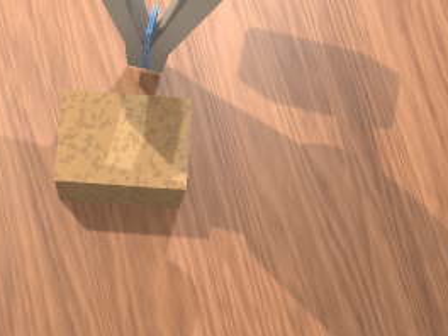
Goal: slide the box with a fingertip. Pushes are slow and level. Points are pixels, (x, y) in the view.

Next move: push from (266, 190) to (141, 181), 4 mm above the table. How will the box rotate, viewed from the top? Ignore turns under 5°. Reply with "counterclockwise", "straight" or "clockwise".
clockwise
